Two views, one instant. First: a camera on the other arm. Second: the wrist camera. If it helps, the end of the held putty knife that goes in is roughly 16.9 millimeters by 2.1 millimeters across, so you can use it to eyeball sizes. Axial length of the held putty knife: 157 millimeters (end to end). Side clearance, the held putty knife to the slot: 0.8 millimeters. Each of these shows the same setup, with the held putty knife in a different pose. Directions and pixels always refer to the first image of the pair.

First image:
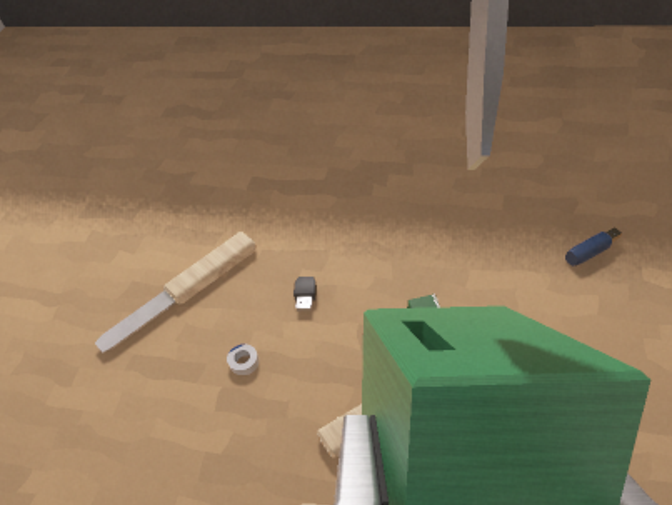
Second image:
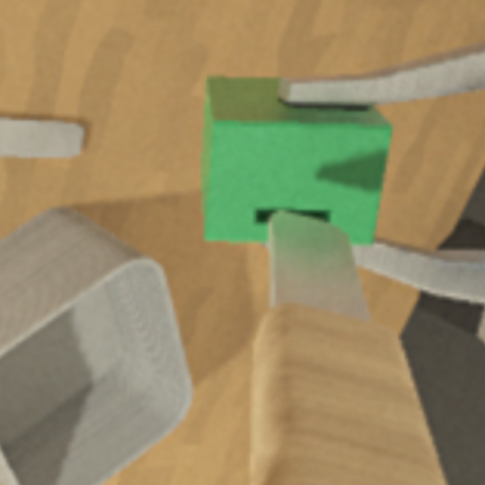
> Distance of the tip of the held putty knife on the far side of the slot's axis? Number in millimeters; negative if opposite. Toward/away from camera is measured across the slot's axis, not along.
1

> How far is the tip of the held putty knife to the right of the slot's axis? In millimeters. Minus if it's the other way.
5

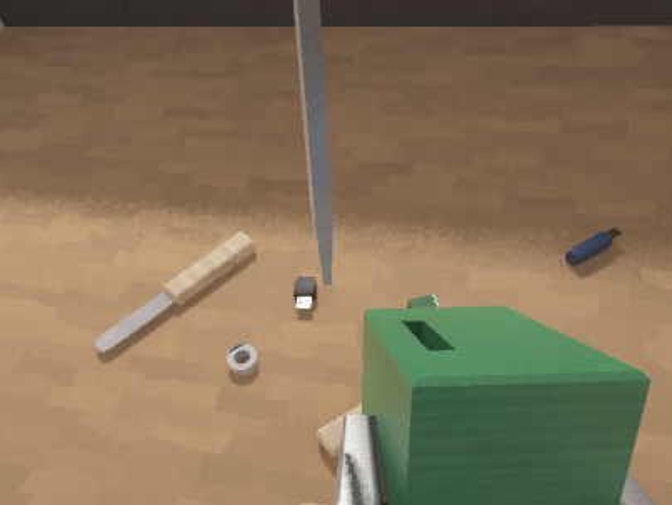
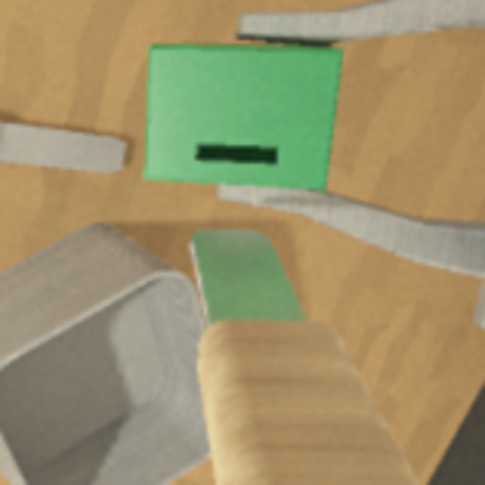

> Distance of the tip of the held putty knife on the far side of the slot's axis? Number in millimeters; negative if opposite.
-2

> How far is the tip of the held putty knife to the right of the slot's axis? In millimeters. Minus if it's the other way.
-15

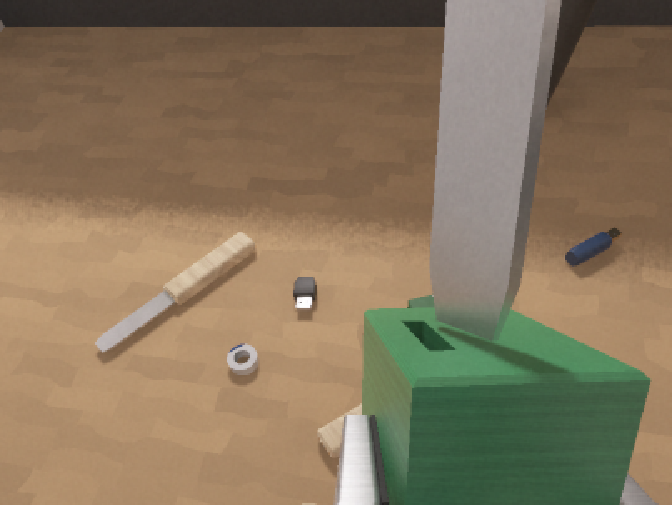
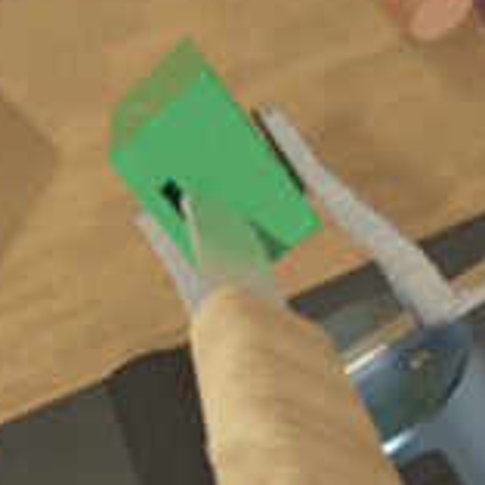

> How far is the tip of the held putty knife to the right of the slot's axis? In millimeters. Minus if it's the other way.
6
